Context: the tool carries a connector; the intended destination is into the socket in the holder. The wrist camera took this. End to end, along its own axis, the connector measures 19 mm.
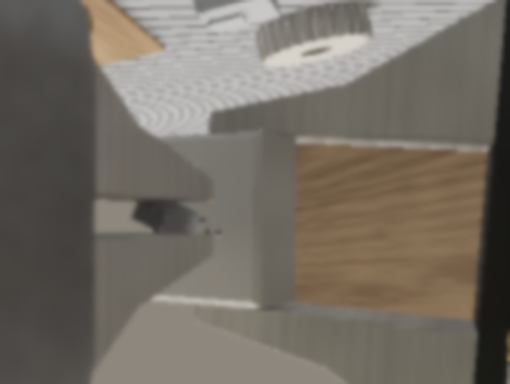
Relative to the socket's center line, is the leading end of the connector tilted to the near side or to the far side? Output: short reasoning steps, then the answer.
If it were straight, the connector would be seen about 33° from end-on
It's seen about 25° from end-on
Its rear end leans 33 - 25 = 8° to the near side, so its leading end points to the far side
=> Far side

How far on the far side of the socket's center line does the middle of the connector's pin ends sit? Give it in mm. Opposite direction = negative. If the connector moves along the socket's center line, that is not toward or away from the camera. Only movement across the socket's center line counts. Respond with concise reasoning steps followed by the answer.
Leading end at (198, 216), socket at (212, 232)
Gap along the axis ≈ 4.7 mm
Pushed straight in, it lands at (211, 216)
Its miss has a component of 0.4 px to the far side
Scale that way ≈ 4.39 px/mm
Offset = 0.4 / 4.39 = 0.1 mm
=> 0.1

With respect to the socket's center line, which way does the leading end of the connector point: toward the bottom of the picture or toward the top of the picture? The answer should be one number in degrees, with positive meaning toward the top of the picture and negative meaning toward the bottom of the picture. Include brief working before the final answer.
Leading end at (198, 216)
10 mm back along its center line: (174, 216)
If it were straight, that would be at (167, 216)
The difference has a component of 0.2 px toward the top of the picture
At about 5.71 px/mm, that's 0.2 / 5.71 = 0.0 mm
Its rear end leans asin(0.0 / 10) = 0° that way
=> 0
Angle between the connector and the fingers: 1°
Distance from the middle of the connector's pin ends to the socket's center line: 3.1 mm
